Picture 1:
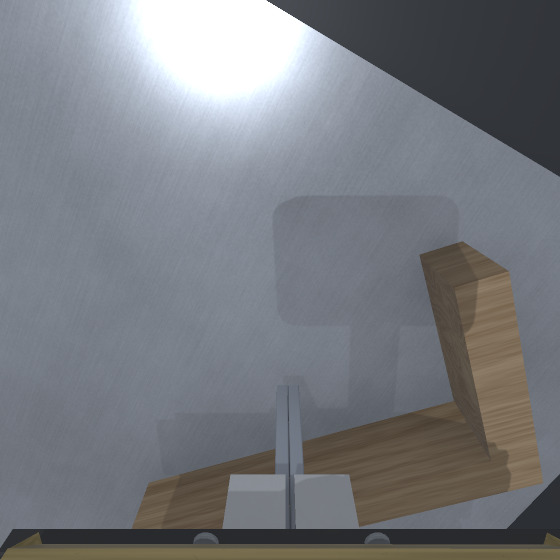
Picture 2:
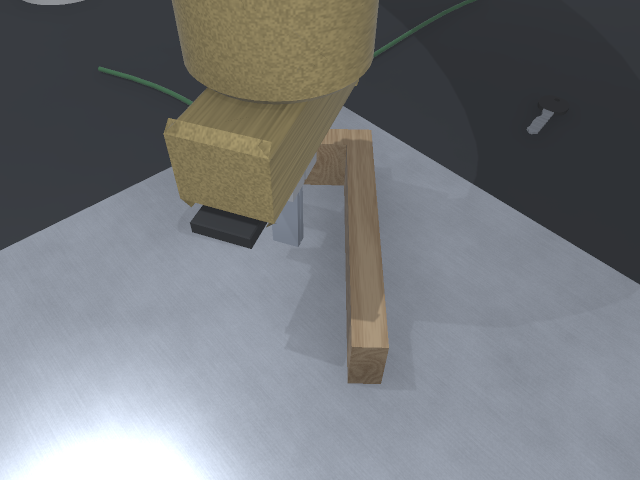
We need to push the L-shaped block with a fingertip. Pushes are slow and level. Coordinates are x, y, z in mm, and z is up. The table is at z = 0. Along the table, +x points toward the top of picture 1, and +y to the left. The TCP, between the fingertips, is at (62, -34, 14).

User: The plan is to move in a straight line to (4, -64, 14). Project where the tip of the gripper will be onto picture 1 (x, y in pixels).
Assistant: (362, 522)

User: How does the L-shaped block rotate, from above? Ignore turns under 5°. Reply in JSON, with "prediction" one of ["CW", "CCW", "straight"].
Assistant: {"prediction": "CCW"}

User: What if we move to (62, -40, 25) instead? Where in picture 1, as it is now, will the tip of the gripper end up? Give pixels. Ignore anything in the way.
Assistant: (308, 421)

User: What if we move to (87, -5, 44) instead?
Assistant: (180, 391)
